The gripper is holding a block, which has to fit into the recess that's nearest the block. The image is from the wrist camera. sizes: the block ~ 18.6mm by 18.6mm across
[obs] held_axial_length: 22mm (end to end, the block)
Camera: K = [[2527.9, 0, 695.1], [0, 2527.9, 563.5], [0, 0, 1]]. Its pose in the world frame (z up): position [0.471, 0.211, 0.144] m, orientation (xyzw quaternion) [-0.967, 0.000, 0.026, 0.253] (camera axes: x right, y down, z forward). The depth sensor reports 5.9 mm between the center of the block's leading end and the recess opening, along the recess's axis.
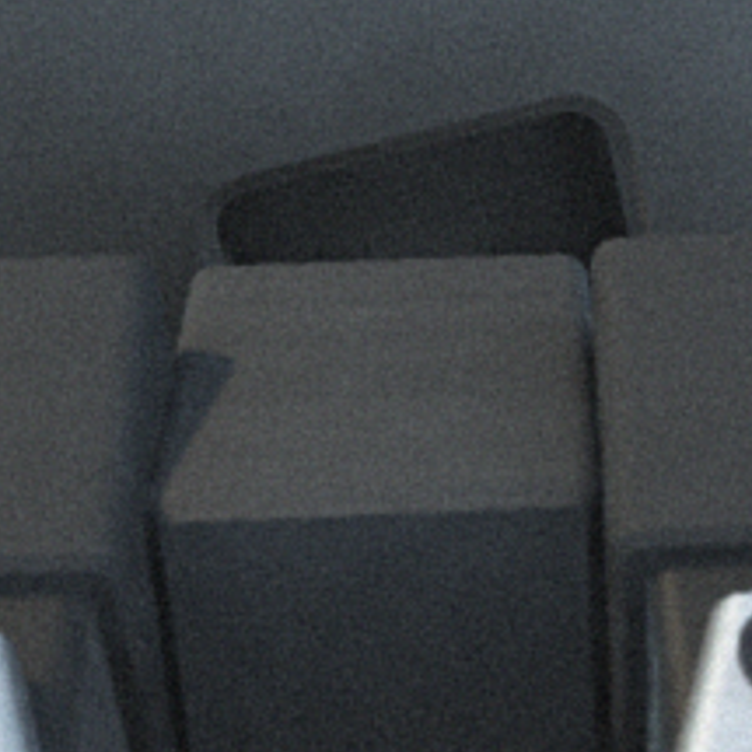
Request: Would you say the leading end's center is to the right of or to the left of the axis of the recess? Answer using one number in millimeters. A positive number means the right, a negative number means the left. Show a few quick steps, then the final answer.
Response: Leading end at (401, 423), recess at (454, 343)
Gap along the axis ≈ 5.9 mm
Pushed straight in, it lands at (392, 384)
Its miss has a component of 71.4 px to the left
Scale that way ≈ 19.59 px/mm
Offset = 71.4 / 19.59 = 3.6 mm
Answer: -3.6

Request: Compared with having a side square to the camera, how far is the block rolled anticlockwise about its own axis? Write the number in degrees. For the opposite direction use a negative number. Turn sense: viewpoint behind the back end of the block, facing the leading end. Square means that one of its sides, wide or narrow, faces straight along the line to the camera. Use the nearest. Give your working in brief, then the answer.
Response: Across its leading end, its midline runs from (226, 430) to (575, 417)
Square to the camera, that would run from (226, 413) to (574, 433)
So it's rolled about 6° anticlockwise
Answer: 6

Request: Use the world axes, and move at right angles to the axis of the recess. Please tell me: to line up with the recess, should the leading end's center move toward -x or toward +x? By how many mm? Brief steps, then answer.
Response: Move to the right ≈ 3.6 mm, along [0.96, 0.29, 0.01]
Move further from the camera ≈ -1.2 mm, along [0.18, -0.55, -0.81]
x: 3.6 × 0.96 + -1.2 × 0.18 = 3.2 mm
Answer: +x, 3.2 mm

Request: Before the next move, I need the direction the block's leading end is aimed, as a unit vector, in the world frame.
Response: [-0.11, 0.89, -0.45]

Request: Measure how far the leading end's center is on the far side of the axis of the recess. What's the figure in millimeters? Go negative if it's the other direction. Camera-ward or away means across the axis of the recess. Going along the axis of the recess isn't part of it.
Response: 1.2

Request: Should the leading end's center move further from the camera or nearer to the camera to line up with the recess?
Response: nearer

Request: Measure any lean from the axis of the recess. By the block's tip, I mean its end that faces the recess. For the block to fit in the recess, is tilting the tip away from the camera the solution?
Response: Yes

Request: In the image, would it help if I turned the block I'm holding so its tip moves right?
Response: No

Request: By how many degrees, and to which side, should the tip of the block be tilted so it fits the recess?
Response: 9° to the left

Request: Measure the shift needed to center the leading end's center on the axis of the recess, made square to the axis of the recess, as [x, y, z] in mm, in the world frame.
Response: [3.3, 1.7, 1.0]

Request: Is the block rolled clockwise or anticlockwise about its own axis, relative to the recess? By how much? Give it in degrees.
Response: clockwise, 10°

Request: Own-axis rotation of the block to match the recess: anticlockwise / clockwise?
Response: anticlockwise

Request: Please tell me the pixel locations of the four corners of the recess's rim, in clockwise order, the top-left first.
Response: (207, 206), (602, 107), (683, 470), (314, 568)

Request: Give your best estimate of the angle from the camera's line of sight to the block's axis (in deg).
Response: 30°

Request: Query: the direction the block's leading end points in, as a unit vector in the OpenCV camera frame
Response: [-0.07, -0.55, 0.83]

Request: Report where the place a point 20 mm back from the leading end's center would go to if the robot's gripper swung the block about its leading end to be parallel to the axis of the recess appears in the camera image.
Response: (441, 586)
